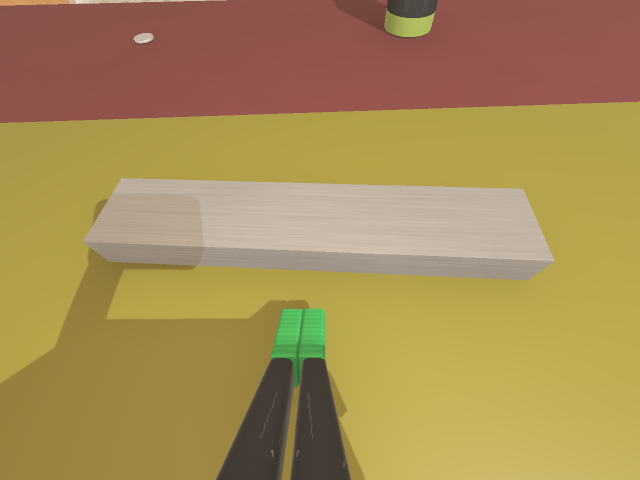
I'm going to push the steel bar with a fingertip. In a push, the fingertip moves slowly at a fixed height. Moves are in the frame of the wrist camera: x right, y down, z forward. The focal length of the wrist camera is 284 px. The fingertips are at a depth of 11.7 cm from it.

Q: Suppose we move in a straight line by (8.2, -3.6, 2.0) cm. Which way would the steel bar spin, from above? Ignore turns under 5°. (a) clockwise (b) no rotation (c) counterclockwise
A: c
